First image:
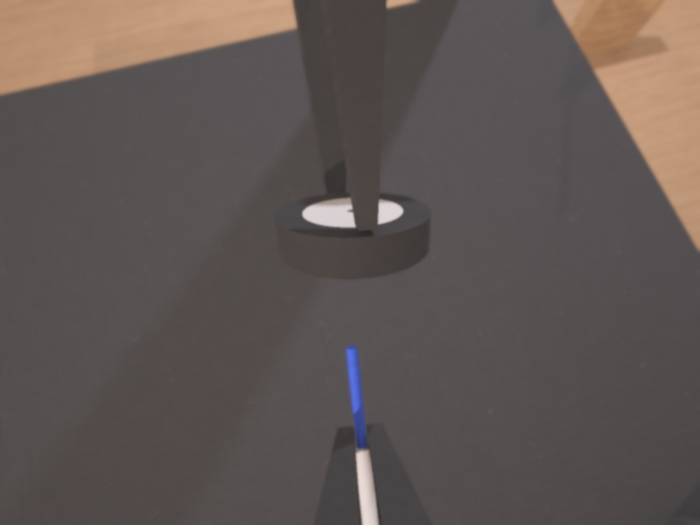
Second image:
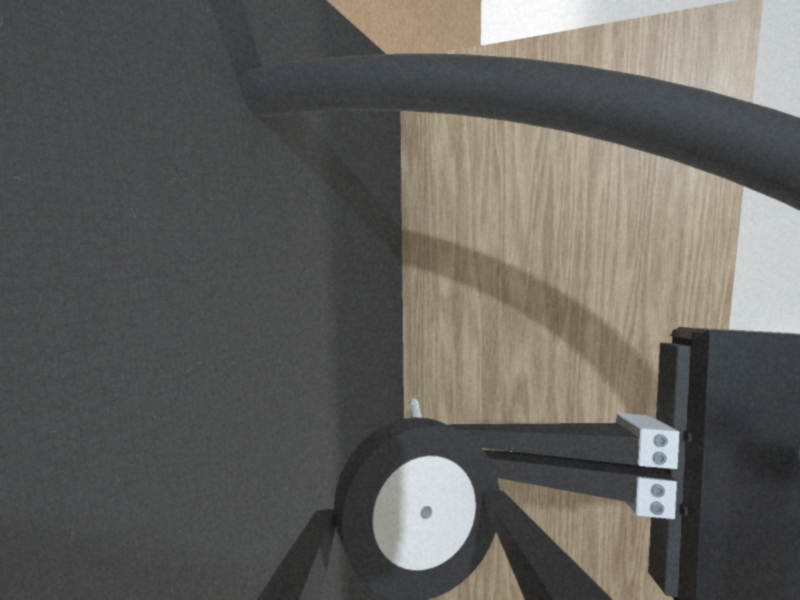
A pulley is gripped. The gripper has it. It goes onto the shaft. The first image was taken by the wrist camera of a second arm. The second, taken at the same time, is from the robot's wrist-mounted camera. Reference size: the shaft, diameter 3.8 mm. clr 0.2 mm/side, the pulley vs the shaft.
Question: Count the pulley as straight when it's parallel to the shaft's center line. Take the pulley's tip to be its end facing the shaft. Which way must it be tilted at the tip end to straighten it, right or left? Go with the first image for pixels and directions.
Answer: right
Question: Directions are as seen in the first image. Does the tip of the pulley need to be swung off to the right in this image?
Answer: Yes.
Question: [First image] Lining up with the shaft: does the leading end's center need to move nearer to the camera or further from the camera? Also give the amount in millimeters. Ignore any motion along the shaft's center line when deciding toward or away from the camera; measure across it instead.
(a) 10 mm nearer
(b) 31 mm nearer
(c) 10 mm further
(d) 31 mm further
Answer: a
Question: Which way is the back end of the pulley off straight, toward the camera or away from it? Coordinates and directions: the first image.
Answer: Toward the camera, by 17.6°.
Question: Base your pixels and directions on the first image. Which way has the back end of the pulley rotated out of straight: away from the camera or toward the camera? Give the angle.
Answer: Toward the camera, 17.6°
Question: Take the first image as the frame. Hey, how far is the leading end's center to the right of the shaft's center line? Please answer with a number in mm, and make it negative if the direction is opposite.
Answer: 4
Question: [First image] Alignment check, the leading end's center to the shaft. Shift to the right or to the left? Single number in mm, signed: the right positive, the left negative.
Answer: -4
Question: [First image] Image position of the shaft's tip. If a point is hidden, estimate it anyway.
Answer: (351, 347)
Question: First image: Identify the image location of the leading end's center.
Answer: (353, 246)
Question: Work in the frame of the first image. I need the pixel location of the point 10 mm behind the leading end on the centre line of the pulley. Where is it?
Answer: (352, 220)
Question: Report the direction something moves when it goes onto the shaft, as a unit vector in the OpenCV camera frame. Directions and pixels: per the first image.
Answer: [0.10, 0.99, 0.11]
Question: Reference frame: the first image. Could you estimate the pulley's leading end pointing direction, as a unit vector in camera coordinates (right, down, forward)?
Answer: [0.03, 0.91, 0.41]
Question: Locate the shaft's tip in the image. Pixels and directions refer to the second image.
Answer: (429, 471)
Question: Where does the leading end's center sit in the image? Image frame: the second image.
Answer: (411, 495)
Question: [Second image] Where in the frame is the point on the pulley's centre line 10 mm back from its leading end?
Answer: (421, 507)
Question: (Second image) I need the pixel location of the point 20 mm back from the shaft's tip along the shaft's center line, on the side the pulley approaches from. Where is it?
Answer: (434, 491)
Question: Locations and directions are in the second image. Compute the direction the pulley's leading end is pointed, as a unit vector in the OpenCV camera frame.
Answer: [-0.33, 0.04, 0.94]
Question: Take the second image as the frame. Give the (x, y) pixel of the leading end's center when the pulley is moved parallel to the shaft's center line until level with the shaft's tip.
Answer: (407, 459)
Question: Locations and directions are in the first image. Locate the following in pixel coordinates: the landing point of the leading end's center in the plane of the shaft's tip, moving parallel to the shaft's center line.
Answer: (362, 337)
